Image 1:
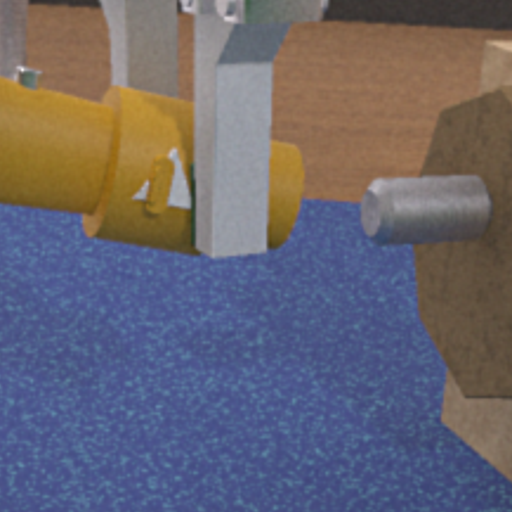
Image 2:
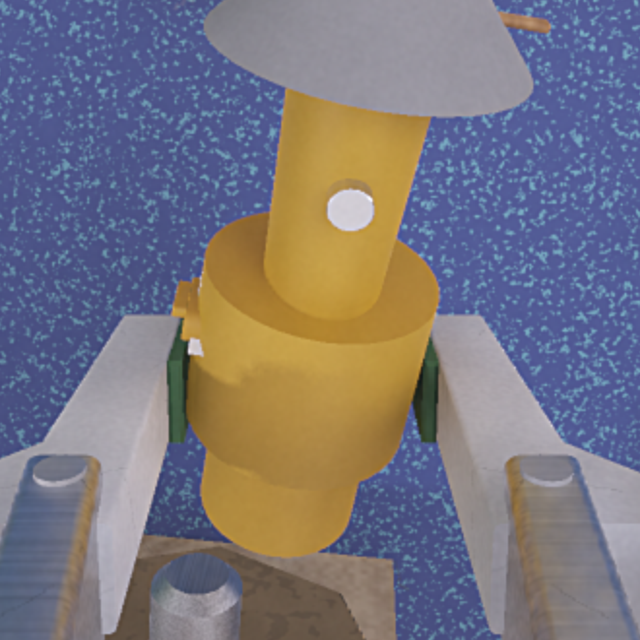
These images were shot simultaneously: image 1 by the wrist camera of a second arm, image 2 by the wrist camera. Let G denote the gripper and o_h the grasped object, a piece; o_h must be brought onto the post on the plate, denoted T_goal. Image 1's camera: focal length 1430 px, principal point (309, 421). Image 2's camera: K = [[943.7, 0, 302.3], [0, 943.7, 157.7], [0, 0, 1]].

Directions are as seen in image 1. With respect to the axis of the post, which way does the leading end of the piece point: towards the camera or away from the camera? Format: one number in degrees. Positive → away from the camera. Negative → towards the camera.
-3
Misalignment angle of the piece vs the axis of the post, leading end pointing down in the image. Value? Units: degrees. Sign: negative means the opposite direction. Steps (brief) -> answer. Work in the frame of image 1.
Leading end at (284, 197)
50 mm back along its center line: (28, 147)
If it were straight, that would be at (28, 209)
The difference has a component of 63.1 px up in the image
At about 5.63 px/mm, that's 63.1 / 5.63 = 11.2 mm
Its back end leans asin(11.2 / 50) = 13° that way, so its leading end points down in the image
=> 13
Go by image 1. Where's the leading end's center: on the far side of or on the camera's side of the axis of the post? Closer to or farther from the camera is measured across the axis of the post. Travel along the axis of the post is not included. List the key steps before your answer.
Image 1: leading end at (284, 197), post at (370, 213)
Image 2: leading end at (276, 496), post at (197, 573)
Let g be the gap along the axis, d the offset away from image 1's camera, and s the offset downward in image 1
s ≈ -3.7 mm
In image 1 it looks 16.5 mm out along the axis: 0.9 g + 0.43 d = 16.5
In image 2 it looks 10.1 mm across the axis (right is positive): 0.99 d - 0.16 s = 10.1
Solving: g = 13.7 mm, d = 9.6 mm
=> Far side
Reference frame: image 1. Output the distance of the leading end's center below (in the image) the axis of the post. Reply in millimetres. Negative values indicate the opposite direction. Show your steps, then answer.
Leading end at (284, 197), post at (370, 213)
Gap along the axis ≈ 13.8 mm
Pushed straight on, it lands at (348, 194)
Its miss has a component of 19.5 px up in the image
Scale that way ≈ 5.2 px/mm
Offset = 19.5 / 5.2 = 3.8 mm
=> -3.8
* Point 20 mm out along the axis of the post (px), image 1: (273, 218)
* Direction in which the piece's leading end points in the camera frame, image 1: [0.92, 0.13, 0.37]
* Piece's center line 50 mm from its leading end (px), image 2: (343, 169)
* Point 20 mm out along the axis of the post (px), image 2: (203, 444)
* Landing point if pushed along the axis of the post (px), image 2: (270, 584)
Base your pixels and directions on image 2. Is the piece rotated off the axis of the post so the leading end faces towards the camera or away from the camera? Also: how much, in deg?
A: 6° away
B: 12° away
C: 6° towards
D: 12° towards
B
